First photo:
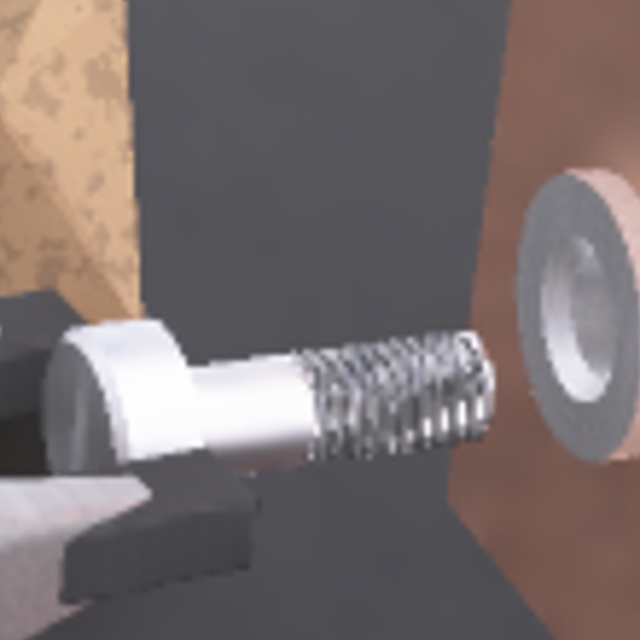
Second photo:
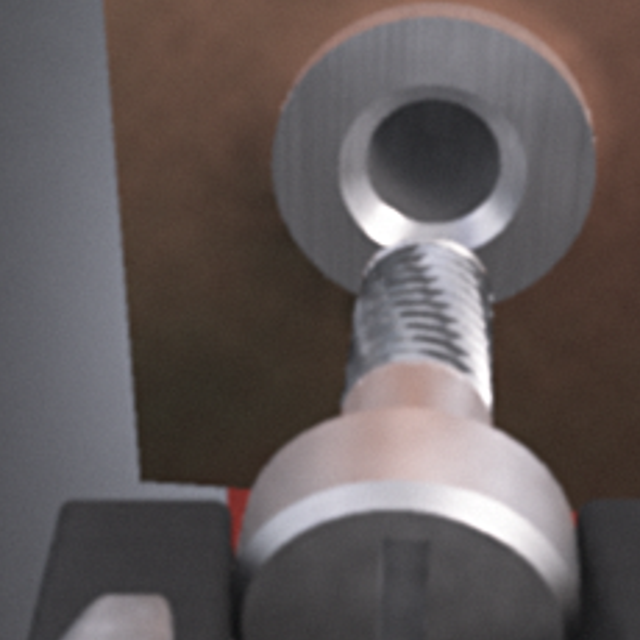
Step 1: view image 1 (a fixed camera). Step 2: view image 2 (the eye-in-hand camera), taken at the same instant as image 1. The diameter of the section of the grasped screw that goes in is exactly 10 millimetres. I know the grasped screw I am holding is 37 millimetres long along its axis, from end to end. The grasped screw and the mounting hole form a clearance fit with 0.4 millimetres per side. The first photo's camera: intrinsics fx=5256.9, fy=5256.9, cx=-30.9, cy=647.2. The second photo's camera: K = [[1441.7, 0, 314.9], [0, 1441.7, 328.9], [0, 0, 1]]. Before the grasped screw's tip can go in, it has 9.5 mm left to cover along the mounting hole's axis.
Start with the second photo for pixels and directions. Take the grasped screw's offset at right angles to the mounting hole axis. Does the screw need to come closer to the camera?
Yes.
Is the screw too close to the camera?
No.
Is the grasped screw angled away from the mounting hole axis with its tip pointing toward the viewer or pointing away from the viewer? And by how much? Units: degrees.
Toward, 1°
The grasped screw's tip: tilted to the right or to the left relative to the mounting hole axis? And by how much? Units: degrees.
Left, 1°
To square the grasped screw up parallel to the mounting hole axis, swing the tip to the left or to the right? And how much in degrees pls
Right, 1°
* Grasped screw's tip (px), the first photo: (472, 384)
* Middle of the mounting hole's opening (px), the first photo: (578, 318)
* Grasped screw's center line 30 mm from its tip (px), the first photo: (153, 430)
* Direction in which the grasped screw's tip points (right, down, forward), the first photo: [0.94, -0.14, 0.32]
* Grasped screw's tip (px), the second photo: (425, 291)
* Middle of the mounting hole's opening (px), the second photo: (431, 173)
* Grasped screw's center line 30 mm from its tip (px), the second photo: (406, 552)
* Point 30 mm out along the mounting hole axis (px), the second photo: (409, 378)
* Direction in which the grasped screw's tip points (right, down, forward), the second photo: [0.10, -0.52, 0.85]
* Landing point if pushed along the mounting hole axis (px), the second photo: (430, 234)
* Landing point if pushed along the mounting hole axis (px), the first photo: (571, 372)
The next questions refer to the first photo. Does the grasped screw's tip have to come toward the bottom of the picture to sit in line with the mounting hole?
No
